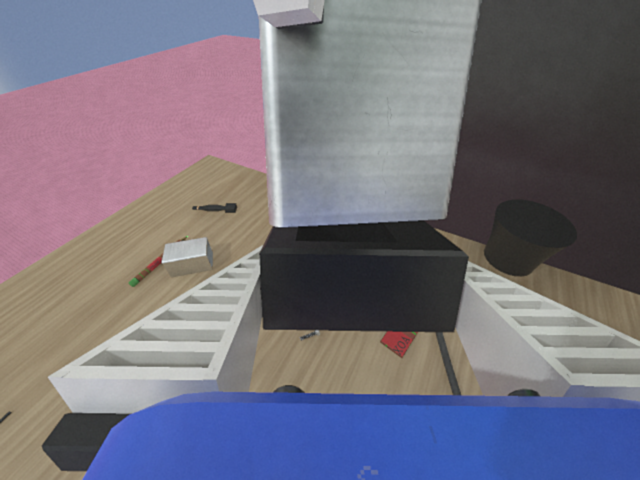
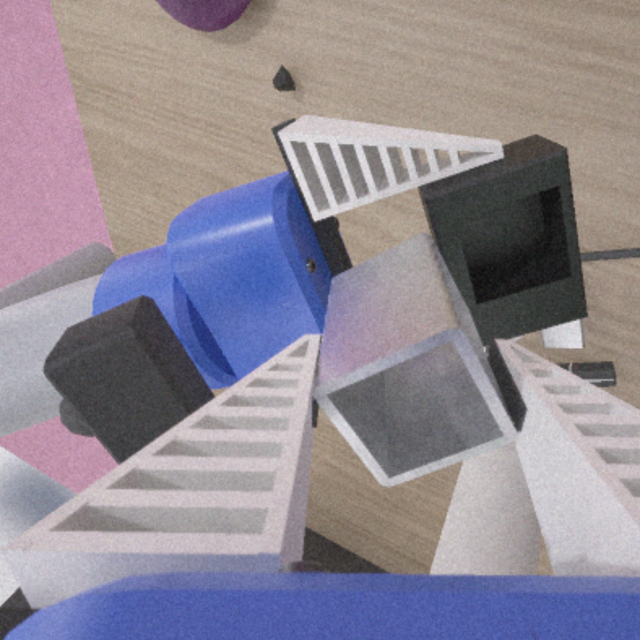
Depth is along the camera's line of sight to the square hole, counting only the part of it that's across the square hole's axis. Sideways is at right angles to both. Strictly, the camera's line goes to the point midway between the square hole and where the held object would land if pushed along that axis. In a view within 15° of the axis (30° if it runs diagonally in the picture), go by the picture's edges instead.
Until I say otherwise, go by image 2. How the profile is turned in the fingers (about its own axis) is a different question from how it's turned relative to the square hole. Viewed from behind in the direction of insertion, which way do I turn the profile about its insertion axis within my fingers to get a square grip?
Clockwise

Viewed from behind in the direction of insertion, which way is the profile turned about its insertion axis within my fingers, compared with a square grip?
Anticlockwise

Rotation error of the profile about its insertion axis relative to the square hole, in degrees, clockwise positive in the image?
-10

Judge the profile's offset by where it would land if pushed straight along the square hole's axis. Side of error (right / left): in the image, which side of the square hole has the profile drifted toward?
Left

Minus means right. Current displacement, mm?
35.3 mm
